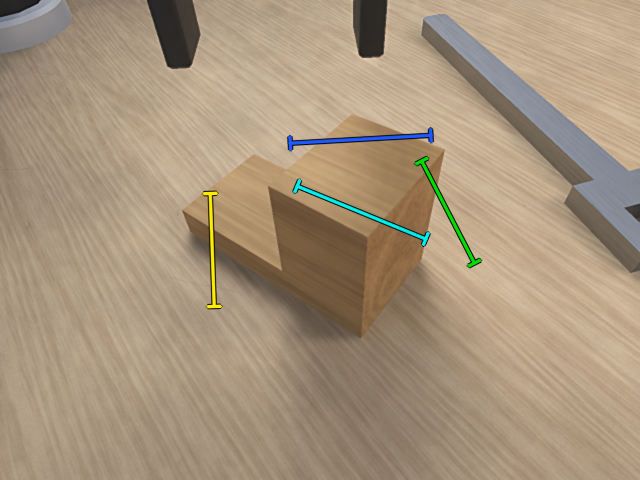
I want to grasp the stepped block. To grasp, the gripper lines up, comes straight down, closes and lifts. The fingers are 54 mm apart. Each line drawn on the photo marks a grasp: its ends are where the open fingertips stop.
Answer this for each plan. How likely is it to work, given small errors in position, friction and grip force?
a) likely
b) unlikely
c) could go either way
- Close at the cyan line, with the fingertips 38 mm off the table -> a
